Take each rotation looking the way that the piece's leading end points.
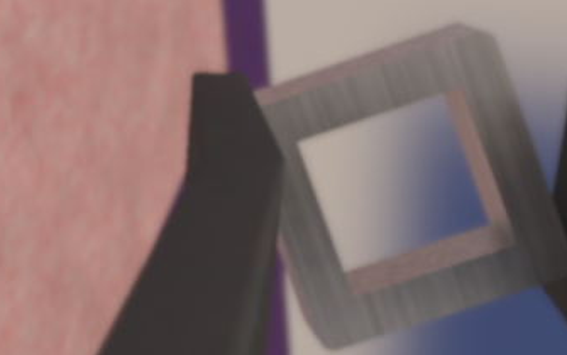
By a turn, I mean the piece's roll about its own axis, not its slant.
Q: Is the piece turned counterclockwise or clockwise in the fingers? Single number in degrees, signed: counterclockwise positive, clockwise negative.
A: 21
